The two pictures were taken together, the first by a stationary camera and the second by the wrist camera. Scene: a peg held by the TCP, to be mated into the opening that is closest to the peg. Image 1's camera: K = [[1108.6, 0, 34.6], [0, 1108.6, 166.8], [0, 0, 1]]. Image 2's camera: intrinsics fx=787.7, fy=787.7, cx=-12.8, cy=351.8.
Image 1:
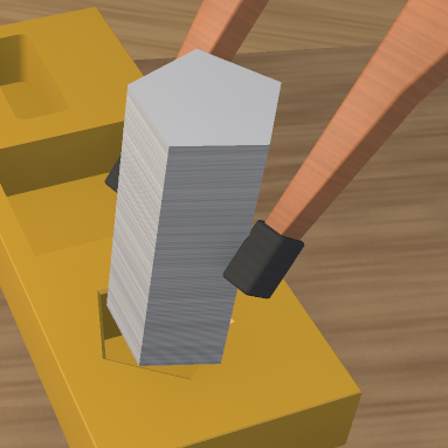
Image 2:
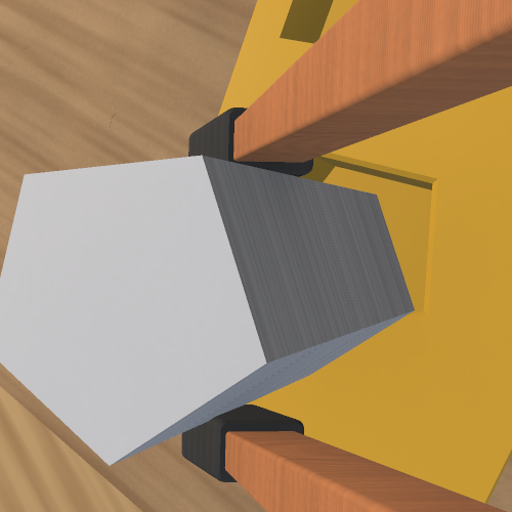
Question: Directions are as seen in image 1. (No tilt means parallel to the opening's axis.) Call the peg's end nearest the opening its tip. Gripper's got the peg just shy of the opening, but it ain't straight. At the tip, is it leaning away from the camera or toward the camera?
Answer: Away
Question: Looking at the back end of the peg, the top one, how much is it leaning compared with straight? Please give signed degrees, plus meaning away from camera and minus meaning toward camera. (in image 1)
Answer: -2°
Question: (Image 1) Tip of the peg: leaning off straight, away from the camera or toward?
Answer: Away
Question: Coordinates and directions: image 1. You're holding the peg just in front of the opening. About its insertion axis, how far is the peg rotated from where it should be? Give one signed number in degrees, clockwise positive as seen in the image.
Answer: -19°
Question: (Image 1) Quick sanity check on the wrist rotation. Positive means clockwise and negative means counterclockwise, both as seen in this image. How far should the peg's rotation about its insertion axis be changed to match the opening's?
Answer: 19°
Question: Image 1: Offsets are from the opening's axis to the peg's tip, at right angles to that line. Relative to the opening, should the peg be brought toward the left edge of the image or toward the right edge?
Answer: It should be brought toward the left edge.
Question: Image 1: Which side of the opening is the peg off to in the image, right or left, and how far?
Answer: Right, 3 mm
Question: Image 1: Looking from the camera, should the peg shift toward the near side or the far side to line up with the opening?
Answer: Far side
